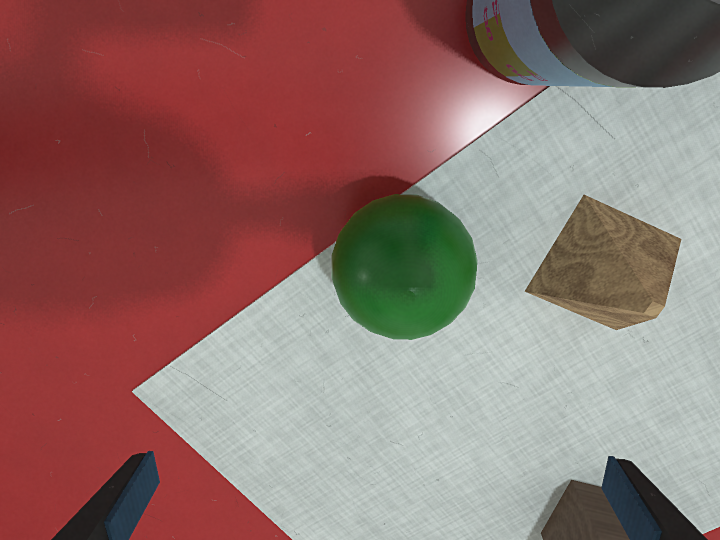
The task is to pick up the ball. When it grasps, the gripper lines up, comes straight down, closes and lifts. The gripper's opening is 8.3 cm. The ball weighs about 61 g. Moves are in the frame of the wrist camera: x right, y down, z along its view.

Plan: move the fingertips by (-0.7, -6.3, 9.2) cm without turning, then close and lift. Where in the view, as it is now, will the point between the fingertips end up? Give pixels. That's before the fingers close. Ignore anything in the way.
(349, 200)

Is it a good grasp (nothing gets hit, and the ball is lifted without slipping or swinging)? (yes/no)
no

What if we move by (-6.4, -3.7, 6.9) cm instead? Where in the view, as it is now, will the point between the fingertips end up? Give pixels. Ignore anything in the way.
(175, 269)

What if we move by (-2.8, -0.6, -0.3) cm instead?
(220, 443)

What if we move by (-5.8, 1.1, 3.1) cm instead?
(142, 463)
